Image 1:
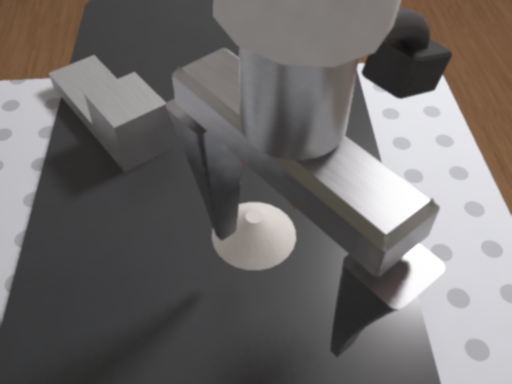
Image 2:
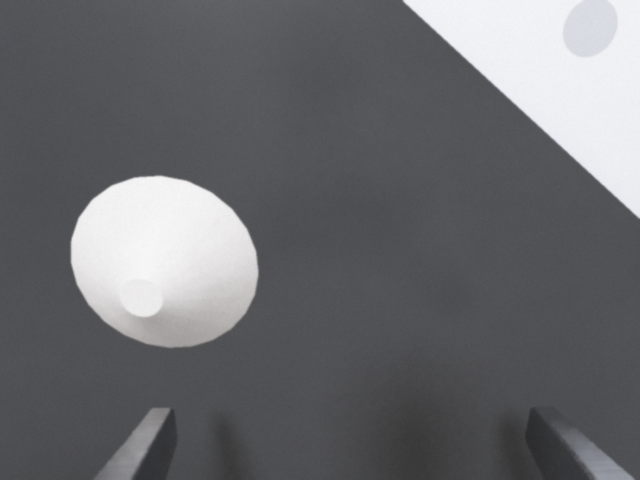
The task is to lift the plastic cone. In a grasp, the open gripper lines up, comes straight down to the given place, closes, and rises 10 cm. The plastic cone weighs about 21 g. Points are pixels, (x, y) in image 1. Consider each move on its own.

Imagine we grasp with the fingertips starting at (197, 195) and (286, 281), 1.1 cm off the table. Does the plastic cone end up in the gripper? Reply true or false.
false

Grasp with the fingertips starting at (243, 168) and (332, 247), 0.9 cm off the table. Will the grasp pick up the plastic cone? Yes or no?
No
